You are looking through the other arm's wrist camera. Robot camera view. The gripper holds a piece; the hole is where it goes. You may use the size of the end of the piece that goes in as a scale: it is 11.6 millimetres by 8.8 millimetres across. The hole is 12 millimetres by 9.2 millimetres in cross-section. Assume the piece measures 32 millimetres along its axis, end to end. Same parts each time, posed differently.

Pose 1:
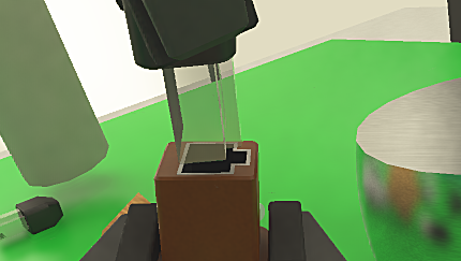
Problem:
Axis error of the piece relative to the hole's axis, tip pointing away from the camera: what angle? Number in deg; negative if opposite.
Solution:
7.4
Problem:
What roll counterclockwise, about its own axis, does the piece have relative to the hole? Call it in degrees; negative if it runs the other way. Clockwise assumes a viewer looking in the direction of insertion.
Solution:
2.5
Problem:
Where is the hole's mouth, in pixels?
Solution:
(208, 157)
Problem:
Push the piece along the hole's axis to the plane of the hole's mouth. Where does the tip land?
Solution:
(205, 163)

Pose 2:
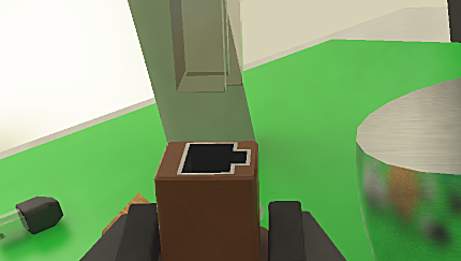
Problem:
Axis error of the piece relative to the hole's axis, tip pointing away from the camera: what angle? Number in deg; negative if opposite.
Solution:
0.0
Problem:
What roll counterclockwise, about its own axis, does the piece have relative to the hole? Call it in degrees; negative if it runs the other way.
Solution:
0.0
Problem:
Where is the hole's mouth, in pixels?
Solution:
(208, 157)
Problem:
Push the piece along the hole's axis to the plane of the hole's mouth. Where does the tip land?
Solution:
(208, 157)
